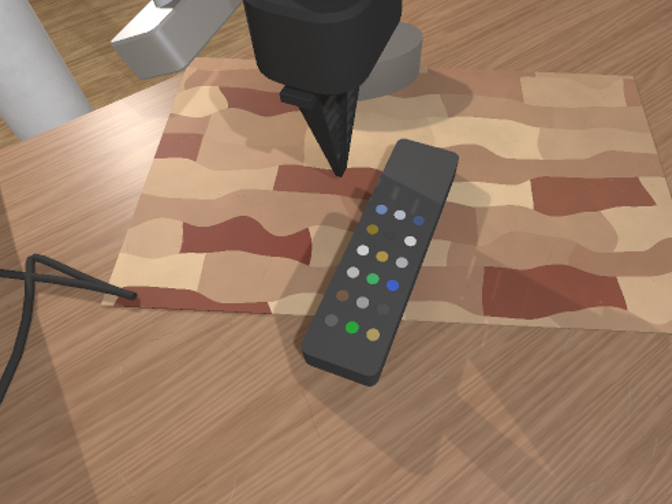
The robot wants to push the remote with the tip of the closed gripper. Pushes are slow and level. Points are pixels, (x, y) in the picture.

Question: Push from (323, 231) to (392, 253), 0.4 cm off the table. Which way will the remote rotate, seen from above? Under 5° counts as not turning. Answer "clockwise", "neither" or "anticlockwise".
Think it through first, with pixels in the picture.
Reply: In the picture, it goes mostly right.
The center of mass is at (388, 248).
The push's line passes through the center of mass.
Pushing right, through the center of mass, slides it with almost no turn.
Answer: neither
